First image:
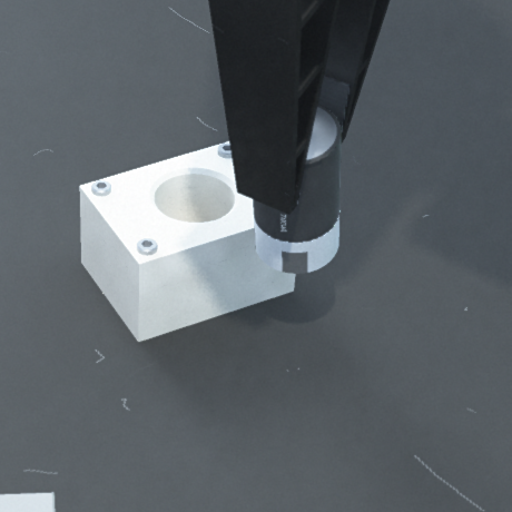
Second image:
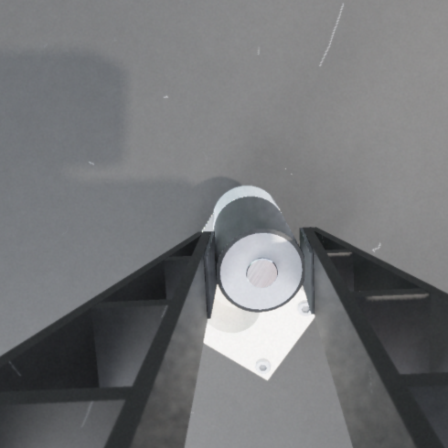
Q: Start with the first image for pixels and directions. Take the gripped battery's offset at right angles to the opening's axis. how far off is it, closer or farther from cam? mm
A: closer, 25.9 mm
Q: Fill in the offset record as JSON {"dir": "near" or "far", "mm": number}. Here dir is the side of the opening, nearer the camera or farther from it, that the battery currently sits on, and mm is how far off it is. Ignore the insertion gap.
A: {"dir": "near", "mm": 25.9}
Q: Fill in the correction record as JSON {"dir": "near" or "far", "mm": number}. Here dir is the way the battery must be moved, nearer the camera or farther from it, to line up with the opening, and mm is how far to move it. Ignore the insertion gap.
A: {"dir": "far", "mm": 25.9}
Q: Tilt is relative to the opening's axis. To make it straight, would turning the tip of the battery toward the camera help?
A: Yes
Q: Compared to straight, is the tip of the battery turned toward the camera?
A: No
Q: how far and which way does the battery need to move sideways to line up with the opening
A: 33.4 mm left
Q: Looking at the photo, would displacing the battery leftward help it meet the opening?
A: Yes
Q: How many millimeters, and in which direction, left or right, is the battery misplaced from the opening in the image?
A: 33.4 mm, right
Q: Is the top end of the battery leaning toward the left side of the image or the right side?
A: Left side
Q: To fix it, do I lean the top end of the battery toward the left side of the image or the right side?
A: Right side
